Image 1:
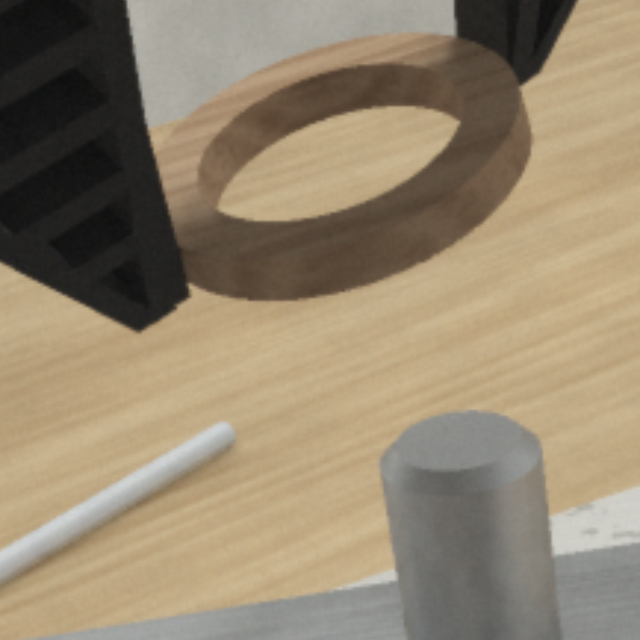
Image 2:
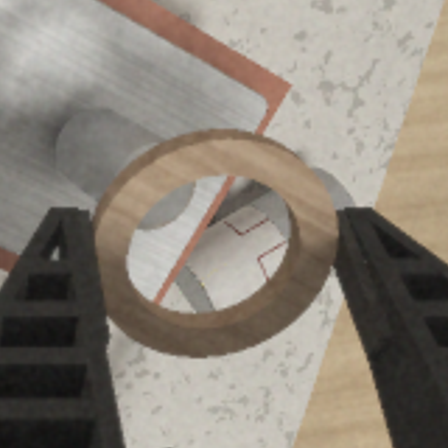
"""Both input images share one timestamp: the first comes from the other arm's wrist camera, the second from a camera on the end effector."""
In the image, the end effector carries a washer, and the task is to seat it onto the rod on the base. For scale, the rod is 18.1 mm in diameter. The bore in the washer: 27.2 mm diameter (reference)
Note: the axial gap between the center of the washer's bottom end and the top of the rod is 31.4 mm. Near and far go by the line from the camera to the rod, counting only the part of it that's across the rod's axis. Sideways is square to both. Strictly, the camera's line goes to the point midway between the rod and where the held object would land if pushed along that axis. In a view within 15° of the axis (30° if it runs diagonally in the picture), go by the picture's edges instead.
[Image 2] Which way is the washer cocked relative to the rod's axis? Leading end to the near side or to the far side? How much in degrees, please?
far side, 9°

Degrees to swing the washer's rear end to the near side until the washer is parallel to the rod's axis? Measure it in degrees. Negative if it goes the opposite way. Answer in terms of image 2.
-9

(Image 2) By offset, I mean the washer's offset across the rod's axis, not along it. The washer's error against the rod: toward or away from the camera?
Toward

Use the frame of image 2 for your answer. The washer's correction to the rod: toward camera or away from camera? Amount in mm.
Away from camera, 7.8 mm.

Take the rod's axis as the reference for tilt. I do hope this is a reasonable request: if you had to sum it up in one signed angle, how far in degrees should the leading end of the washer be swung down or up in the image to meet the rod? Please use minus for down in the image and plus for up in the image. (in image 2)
-12°

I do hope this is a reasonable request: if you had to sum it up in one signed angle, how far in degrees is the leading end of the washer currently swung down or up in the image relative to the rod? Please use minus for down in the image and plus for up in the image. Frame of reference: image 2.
+12°
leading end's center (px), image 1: (344, 182)
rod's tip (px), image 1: (458, 439)
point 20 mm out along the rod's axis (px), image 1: (436, 270)
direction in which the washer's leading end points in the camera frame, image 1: [0.23, 0.69, 0.69]
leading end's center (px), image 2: (205, 240)
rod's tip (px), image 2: (159, 190)
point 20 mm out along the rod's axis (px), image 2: (212, 225)
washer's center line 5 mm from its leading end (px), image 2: (213, 254)
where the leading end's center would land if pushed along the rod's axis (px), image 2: (121, 183)
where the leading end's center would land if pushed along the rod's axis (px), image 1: (387, 458)

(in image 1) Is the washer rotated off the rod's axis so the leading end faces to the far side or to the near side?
far side

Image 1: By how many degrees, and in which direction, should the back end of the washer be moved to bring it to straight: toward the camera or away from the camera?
11°, away from the camera
